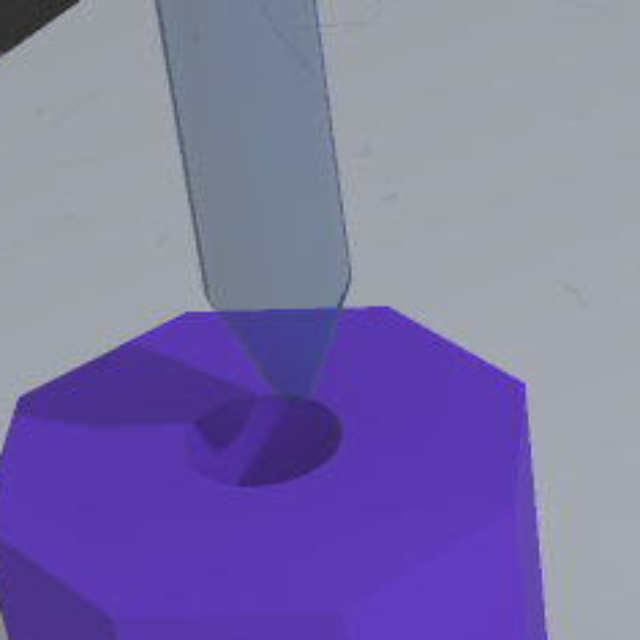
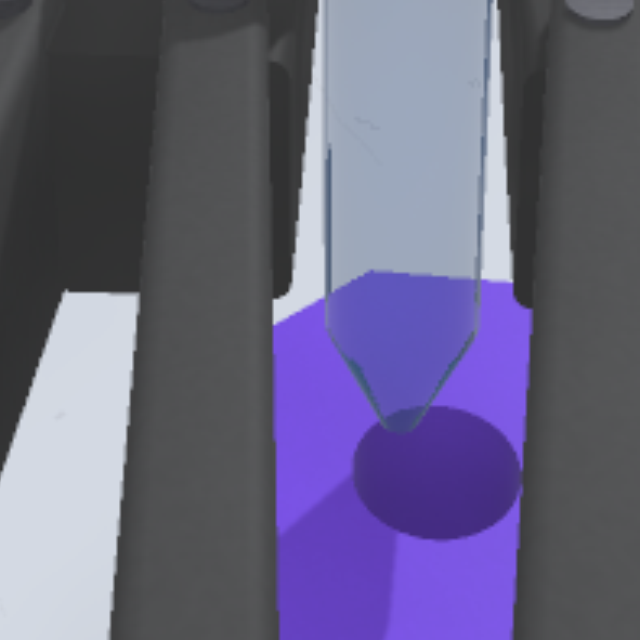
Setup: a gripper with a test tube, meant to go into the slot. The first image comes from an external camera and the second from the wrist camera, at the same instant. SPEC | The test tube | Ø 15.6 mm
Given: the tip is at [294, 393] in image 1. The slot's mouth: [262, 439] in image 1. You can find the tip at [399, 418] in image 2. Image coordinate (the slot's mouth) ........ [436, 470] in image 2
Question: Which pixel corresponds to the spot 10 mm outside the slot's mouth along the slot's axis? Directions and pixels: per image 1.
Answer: [249, 361]
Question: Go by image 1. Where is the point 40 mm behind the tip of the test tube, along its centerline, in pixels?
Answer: [244, 55]
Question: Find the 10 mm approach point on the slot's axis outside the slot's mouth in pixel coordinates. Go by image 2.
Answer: [438, 398]
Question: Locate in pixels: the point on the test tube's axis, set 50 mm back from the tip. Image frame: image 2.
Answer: [407, 23]
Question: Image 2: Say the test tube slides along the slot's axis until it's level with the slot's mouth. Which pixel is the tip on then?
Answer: [398, 440]
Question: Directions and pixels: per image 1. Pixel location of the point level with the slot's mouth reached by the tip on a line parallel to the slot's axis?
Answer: [298, 416]
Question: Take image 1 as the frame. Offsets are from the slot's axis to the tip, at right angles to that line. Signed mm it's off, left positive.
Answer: -4.2 mm
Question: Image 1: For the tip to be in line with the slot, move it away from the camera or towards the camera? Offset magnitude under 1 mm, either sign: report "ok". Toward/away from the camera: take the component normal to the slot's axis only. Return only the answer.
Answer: Towards
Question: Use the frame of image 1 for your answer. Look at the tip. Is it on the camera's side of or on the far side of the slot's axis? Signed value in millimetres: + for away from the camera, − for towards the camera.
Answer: 3.4
